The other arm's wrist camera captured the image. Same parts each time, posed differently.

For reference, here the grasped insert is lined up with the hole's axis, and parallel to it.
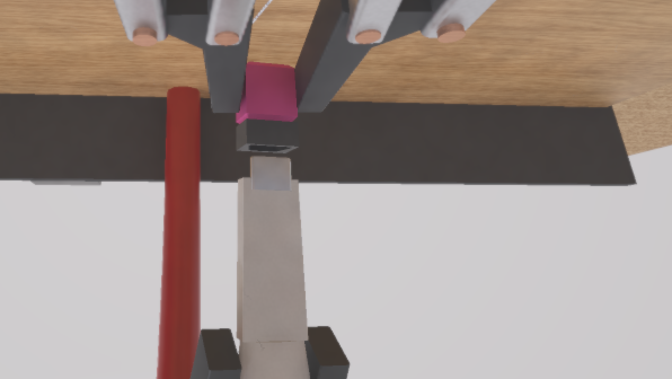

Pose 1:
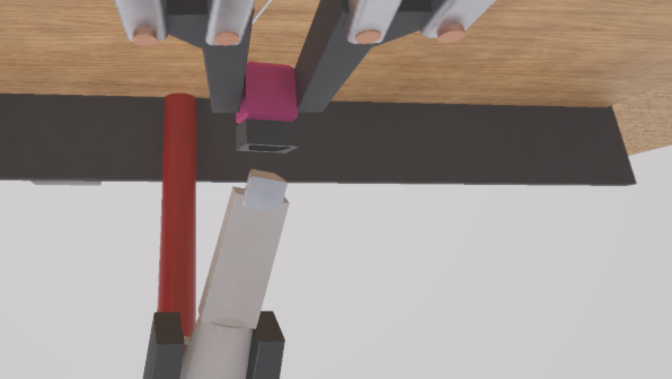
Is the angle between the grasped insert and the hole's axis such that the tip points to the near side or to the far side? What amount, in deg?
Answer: 25° to the near side
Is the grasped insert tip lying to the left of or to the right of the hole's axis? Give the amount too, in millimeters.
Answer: 0 mm
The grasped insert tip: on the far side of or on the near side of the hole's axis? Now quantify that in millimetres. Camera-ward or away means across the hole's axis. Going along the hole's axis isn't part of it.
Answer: 2 mm to the far side
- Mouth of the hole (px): (267, 148)

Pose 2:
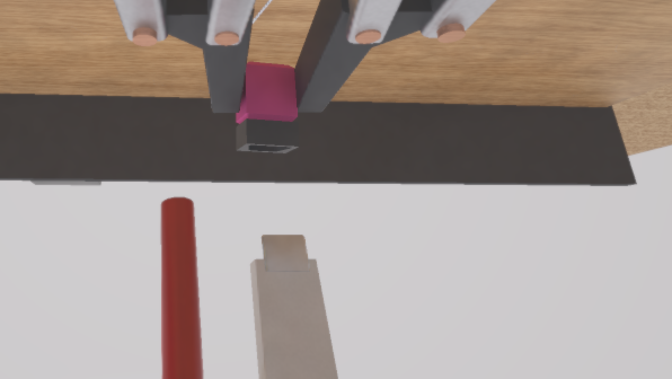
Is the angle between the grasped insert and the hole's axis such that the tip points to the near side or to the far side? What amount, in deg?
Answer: 15° to the far side
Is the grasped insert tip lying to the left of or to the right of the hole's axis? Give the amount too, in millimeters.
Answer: 3 mm right
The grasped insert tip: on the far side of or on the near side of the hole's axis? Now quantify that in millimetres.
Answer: 4 mm to the near side
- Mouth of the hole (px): (267, 148)

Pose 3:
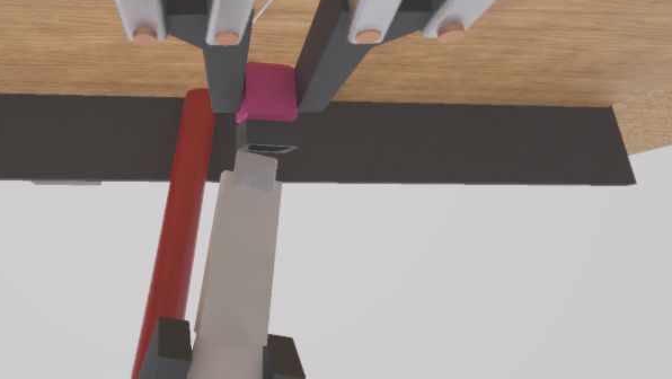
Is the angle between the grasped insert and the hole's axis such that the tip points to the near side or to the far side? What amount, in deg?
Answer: 4° to the far side
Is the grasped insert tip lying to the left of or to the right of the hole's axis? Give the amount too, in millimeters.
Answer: 3 mm left
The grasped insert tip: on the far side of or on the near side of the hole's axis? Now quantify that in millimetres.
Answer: 3 mm to the near side
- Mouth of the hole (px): (267, 148)

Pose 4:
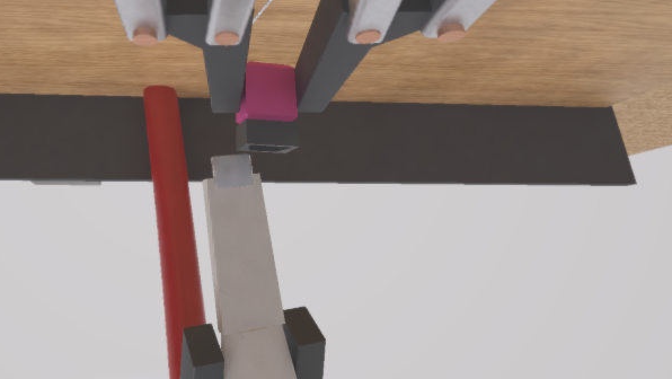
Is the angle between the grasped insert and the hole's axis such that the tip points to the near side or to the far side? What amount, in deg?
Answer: 3° to the near side
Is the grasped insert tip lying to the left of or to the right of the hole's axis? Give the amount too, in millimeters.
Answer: 11 mm left
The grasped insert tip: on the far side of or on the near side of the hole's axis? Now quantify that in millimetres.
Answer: 3 mm to the far side
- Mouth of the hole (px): (267, 148)

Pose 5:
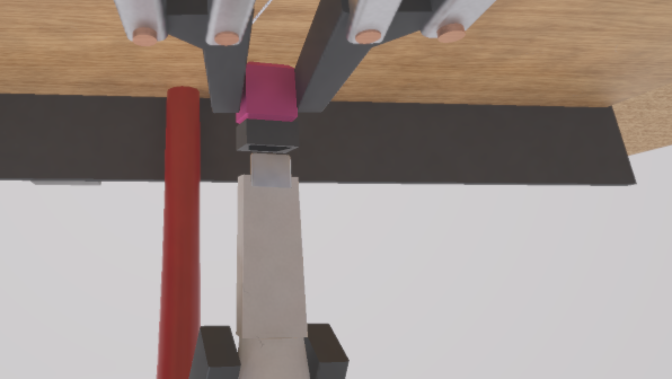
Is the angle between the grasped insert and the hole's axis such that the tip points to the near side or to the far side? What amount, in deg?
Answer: 0°
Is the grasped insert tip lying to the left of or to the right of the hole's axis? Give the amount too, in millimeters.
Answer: 0 mm
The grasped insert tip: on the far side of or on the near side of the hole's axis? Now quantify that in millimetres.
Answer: 0 mm
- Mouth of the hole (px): (267, 148)

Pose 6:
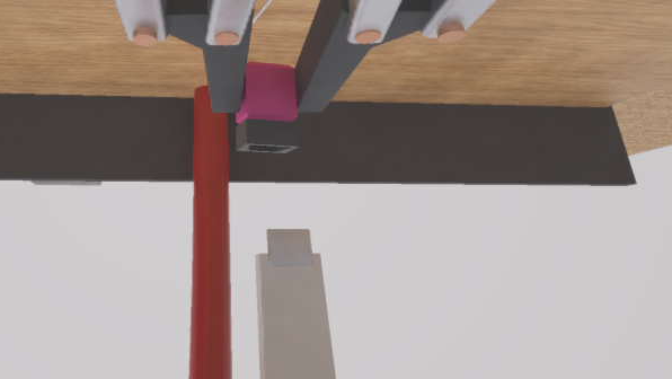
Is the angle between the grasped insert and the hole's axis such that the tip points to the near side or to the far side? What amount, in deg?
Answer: 7° to the far side
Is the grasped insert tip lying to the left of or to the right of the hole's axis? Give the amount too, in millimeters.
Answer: 4 mm right
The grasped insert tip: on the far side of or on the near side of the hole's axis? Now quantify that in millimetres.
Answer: 2 mm to the near side
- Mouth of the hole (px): (267, 148)

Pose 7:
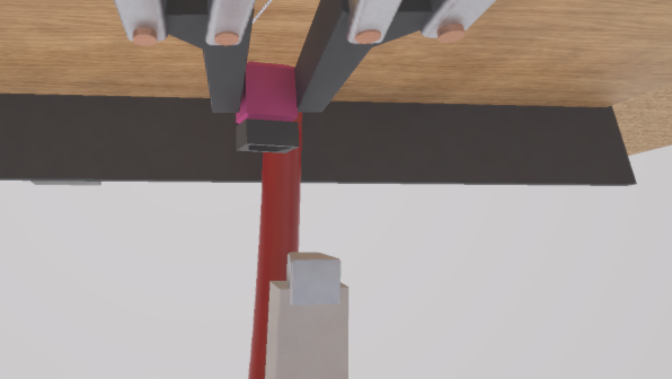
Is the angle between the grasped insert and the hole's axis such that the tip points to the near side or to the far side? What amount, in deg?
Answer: 12° to the near side
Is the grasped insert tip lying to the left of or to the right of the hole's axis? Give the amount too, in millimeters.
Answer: 9 mm right
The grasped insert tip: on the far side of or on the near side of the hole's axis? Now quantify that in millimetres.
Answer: 23 mm to the near side
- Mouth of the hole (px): (267, 148)
